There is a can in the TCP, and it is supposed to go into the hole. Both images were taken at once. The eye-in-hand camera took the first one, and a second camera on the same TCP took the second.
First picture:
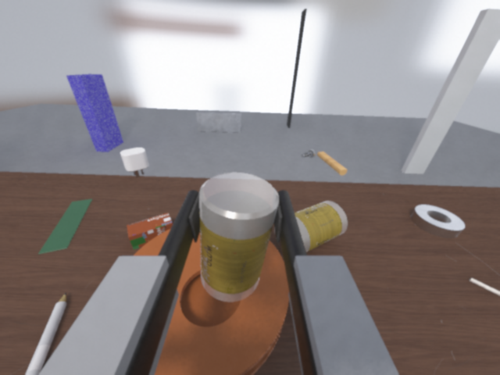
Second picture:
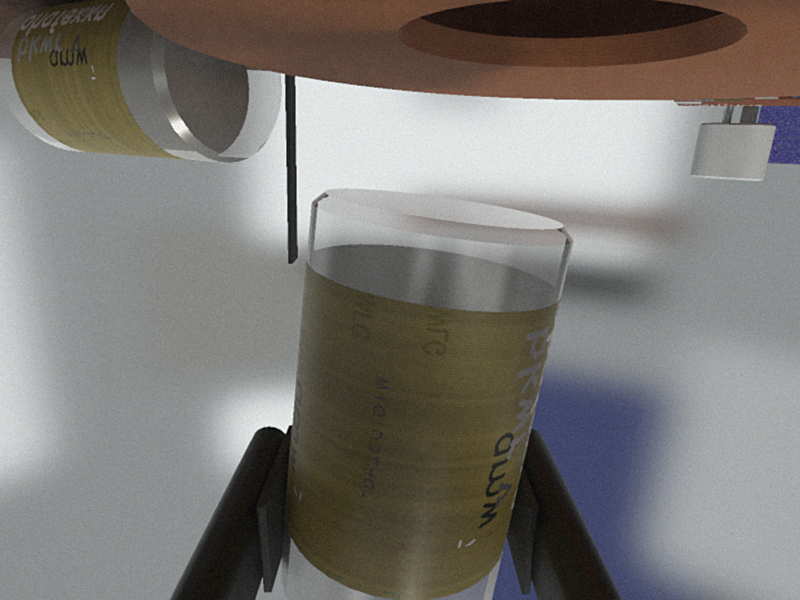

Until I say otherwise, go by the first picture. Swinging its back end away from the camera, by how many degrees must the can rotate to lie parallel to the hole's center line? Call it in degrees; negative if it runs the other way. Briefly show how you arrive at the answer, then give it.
Leading end at (230, 273)
50 mm back along its center line: (236, 225)
If it were straight, that would be at (229, 224)
The difference has a component of 1.3 px closer to the camera
At about 1.1 px/mm, that's 1.3 / 1.1 = 1.2 mm
Its back end leans asin(1.2 / 50) = 1° that way, so its leading end points farther from the camera
=> 1
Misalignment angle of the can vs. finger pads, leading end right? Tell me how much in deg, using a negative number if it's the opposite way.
-7
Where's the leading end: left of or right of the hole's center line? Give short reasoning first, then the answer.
Leading end at (230, 273), hole at (211, 292)
Gap along the axis ≈ 26.2 mm
Pushed straight in, it lands at (231, 292)
Its miss has a component of 19.6 px right
Scale that way ≈ 1.22 px/mm
Offset = 19.6 / 1.22 = 16.1 mm
=> Right
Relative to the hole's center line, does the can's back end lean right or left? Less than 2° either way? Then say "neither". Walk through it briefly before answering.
Leading end at (230, 273)
50 mm back along its center line: (236, 225)
If it were straight, that would be at (229, 224)
The difference has a component of 6.8 px right
At about 1.59 px/mm, that's 6.8 / 1.59 = 4.3 mm
Its back end leans asin(4.3 / 50) = 5° that way, so its leading end points left
=> Right
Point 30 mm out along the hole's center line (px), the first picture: (208, 270)
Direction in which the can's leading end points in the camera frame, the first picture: [-0.12, 0.84, 0.53]
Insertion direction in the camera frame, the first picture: [-0.04, 0.85, 0.53]
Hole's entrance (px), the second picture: (557, 42)
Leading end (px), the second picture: (443, 206)
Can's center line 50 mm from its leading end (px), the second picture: (403, 459)
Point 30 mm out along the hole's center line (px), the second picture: (535, 232)
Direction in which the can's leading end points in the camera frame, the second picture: [0.13, -0.95, -0.27]
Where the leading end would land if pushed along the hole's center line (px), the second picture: (454, 37)
